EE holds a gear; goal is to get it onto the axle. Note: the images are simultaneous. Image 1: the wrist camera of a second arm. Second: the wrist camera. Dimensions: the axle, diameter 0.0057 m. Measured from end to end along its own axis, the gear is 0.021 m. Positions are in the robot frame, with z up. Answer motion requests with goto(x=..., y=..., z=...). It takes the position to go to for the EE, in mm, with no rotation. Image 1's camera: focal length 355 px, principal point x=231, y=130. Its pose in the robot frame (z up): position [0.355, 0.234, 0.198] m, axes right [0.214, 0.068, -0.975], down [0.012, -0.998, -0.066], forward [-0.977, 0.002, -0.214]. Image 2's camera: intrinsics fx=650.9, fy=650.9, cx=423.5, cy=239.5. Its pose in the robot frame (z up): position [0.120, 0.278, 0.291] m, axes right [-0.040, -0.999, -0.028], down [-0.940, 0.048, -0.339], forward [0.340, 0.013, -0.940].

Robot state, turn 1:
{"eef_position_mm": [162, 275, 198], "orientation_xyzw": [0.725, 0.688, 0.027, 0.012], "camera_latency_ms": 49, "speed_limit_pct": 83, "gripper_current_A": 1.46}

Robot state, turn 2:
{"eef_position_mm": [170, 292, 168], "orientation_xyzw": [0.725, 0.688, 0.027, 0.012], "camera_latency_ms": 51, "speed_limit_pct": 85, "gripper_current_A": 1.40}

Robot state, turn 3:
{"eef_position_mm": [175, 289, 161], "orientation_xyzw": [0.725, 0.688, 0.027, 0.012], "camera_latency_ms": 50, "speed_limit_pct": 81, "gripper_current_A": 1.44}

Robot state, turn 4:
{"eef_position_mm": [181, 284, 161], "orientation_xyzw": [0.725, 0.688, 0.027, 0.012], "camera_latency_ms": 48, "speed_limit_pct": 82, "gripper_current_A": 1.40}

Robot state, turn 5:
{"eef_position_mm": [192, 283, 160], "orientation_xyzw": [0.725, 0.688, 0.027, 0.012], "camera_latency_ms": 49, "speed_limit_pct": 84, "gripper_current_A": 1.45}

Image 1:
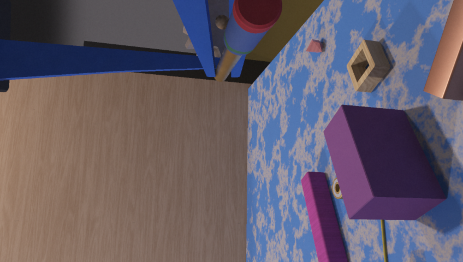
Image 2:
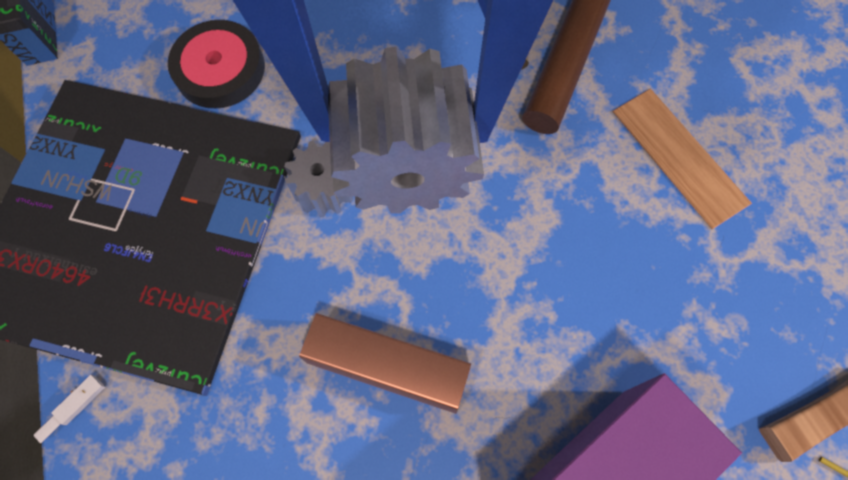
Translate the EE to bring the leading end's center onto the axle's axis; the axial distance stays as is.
goto(x=192, y=258, z=160)
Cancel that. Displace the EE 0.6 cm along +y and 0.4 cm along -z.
goto(x=192, y=289, z=156)
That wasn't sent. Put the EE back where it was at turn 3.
goto(x=175, y=289, z=161)
